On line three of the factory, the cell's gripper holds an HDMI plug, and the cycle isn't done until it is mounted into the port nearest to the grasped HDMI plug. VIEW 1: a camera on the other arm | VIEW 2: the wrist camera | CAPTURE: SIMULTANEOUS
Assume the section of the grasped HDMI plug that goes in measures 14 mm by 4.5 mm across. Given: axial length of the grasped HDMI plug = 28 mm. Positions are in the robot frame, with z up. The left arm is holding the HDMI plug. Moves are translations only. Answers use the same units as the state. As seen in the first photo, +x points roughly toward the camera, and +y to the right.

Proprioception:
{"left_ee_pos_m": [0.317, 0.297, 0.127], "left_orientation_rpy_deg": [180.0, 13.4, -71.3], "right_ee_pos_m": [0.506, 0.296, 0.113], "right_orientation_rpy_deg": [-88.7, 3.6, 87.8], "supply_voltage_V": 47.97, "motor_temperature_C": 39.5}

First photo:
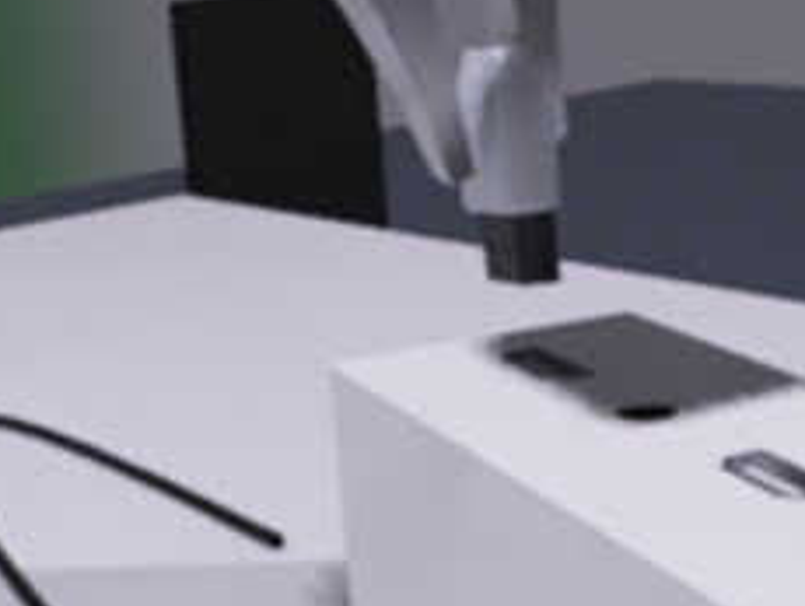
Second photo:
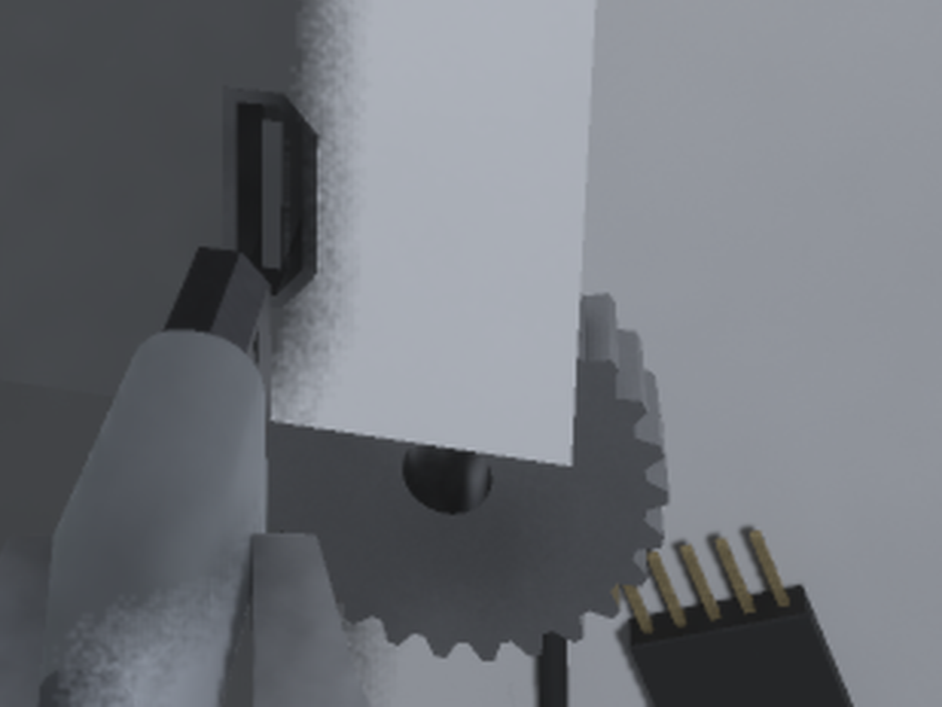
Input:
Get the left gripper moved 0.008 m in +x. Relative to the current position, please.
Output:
[0.008, 0.000, 0.000]
